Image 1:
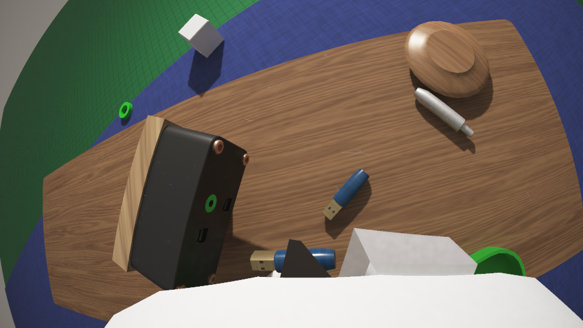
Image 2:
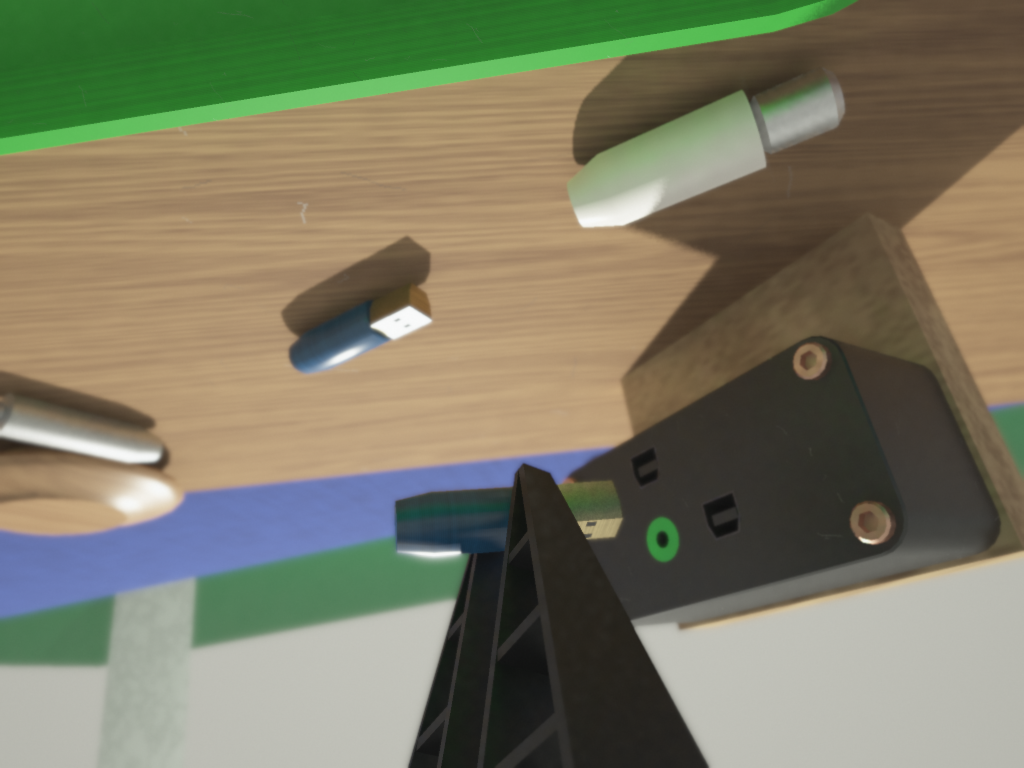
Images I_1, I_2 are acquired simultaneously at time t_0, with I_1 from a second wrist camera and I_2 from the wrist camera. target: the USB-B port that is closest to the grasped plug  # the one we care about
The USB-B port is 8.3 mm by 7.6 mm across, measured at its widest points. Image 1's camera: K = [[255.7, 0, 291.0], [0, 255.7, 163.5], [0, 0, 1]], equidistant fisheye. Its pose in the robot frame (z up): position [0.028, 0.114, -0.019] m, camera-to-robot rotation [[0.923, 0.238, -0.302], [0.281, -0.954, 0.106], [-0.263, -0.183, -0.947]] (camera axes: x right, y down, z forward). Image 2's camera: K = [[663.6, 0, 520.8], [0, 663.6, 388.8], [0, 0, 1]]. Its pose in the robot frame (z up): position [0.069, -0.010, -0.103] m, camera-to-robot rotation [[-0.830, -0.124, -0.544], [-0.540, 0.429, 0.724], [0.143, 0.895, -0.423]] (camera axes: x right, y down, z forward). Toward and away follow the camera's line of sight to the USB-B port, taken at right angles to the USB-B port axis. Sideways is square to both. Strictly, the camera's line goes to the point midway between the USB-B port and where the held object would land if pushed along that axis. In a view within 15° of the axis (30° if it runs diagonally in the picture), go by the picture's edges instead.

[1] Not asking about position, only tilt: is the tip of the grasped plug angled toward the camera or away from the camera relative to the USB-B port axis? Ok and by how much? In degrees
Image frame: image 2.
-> Toward, 20°
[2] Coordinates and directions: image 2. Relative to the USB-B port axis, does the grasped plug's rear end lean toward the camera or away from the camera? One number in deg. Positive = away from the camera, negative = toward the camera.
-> 20
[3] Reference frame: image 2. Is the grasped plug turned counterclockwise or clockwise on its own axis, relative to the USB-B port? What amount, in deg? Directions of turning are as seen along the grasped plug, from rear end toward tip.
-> Counterclockwise, 20°
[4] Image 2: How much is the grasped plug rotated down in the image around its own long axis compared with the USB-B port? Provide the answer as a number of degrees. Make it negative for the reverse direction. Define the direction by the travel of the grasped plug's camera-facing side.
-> -20
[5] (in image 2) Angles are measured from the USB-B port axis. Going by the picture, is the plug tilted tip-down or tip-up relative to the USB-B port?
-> tip-up
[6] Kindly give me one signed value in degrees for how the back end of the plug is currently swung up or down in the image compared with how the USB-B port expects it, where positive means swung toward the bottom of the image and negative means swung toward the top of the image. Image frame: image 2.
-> +6°
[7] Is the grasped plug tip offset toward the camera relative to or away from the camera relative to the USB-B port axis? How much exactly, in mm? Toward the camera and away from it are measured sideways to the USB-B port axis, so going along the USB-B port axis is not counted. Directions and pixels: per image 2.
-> Toward, 2 mm
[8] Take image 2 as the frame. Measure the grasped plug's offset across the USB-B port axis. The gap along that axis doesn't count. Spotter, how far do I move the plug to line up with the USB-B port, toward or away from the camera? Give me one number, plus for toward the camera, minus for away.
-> -2 mm
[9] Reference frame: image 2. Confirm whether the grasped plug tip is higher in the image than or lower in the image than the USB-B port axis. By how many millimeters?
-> Higher, 1 mm
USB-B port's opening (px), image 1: (202, 235)
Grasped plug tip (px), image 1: (253, 261)
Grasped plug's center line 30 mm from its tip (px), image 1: (316, 260)
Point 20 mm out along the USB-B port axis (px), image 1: (234, 250)
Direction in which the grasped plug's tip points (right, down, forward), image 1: [-0.97, 0.12, 0.23]
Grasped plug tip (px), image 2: (613, 510)
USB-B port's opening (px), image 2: (722, 516)
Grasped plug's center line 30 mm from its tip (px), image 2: (446, 522)
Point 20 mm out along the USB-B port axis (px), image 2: (652, 514)
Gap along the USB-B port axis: 31 mm
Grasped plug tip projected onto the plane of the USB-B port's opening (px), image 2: (728, 514)
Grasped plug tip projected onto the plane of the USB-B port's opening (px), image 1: (201, 238)
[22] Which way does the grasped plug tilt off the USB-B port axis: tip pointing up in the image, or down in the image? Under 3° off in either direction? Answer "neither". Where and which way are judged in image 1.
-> Down
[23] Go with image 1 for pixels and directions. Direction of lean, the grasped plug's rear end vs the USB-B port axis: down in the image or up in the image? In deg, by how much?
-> Up, 20°
